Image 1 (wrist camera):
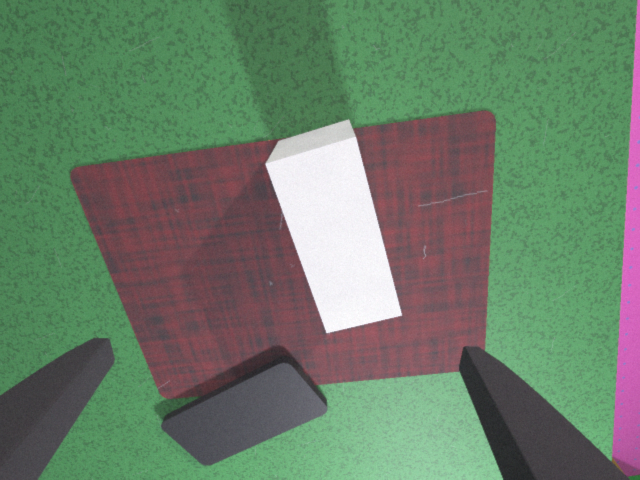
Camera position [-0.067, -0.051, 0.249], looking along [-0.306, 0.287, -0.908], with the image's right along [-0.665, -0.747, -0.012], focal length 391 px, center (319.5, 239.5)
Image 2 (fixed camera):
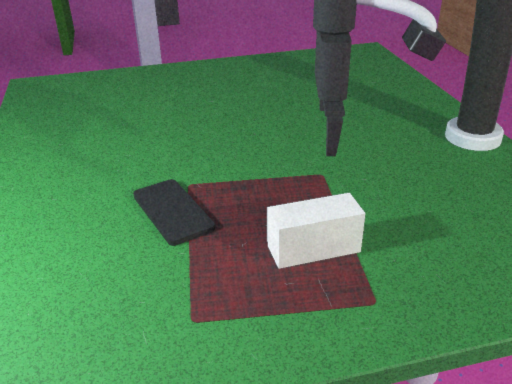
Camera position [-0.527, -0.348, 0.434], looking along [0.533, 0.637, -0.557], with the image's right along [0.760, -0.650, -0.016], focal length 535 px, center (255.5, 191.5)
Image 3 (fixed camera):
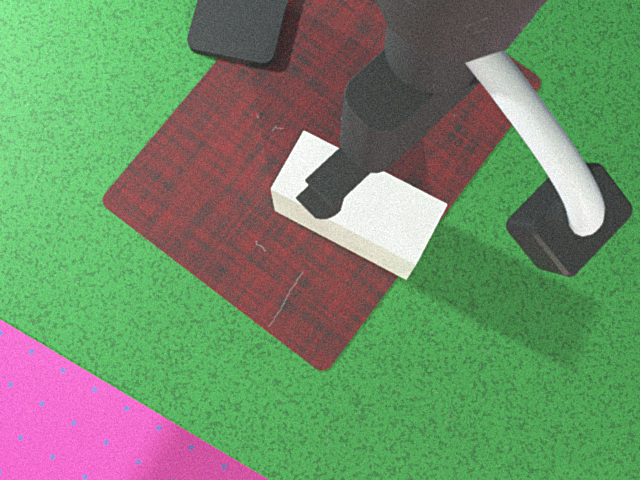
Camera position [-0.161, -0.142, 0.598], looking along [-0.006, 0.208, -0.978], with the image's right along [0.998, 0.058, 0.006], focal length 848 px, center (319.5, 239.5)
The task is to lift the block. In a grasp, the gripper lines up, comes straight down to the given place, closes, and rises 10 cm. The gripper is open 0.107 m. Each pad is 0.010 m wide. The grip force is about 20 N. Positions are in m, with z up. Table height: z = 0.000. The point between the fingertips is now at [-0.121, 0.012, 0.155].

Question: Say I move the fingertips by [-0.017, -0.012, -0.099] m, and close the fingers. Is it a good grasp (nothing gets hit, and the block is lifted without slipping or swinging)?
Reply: Yes

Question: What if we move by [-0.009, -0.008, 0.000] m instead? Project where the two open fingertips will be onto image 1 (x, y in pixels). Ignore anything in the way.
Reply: [151, 352] and [499, 360]

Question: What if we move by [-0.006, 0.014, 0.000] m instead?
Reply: [100, 383] and [432, 390]

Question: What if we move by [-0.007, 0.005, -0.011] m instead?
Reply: [135, 346] and [448, 353]
